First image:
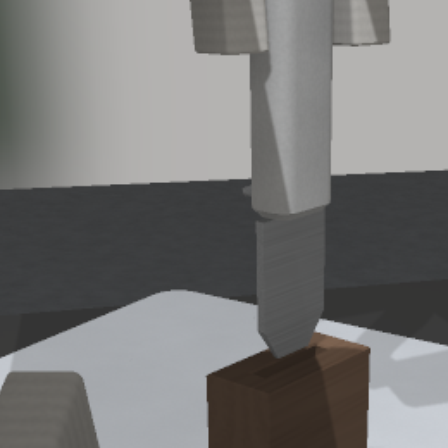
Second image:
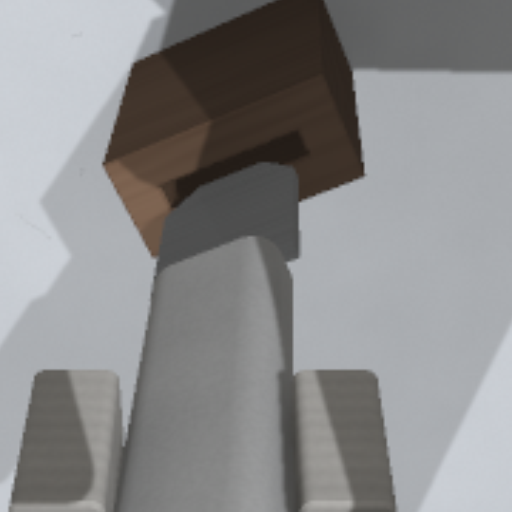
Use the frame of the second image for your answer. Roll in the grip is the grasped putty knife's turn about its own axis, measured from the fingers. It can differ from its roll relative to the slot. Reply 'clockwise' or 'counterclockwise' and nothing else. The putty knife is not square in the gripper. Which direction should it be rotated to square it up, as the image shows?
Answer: clockwise
